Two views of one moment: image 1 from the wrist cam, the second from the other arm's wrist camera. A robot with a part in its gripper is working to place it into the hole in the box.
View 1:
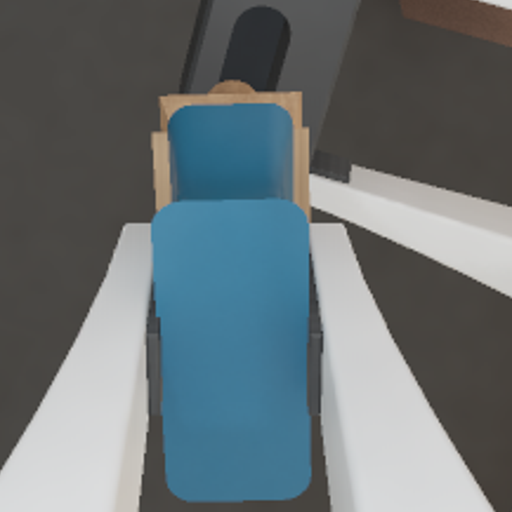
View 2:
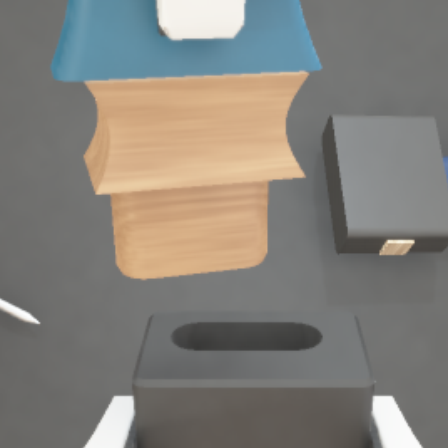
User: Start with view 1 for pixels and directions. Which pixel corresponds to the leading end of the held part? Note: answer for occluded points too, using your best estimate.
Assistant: x=233, y=149

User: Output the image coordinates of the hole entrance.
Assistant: x=249, y=77

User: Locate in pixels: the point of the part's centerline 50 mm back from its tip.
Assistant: x=234, y=285

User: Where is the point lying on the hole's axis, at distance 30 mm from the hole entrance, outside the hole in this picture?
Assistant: x=252, y=132

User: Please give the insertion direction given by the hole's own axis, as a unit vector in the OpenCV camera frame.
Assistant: [0.00, -0.32, 0.95]

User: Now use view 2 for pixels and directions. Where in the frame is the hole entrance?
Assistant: x=246, y=335

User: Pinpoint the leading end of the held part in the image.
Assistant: x=193, y=263

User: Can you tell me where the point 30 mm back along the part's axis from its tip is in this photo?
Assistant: x=187, y=96

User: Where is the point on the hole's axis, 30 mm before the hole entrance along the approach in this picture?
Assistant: x=246, y=184

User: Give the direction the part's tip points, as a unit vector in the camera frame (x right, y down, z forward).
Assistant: [0.00, 0.90, 0.44]

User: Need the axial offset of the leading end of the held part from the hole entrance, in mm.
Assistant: 14.8 mm

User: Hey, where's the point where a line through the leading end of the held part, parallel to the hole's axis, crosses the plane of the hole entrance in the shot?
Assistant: x=196, y=334

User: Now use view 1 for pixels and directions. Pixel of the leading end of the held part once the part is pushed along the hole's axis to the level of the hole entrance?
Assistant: x=233, y=121

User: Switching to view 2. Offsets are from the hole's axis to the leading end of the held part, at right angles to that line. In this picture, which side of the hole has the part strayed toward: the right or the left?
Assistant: It has strayed toward the left.

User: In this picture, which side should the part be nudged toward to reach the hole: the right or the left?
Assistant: It should be nudged toward the right.

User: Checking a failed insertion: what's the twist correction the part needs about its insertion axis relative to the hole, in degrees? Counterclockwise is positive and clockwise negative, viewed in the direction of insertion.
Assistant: -16°

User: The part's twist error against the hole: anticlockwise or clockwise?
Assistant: The twist error is anticlockwise.

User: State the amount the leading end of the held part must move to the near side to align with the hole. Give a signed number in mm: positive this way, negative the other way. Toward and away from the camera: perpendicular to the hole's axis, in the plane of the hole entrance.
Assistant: 1.2

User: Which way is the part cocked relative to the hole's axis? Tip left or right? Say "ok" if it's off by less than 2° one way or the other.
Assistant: ok

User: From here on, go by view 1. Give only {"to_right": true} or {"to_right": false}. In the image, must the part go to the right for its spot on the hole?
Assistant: {"to_right": true}
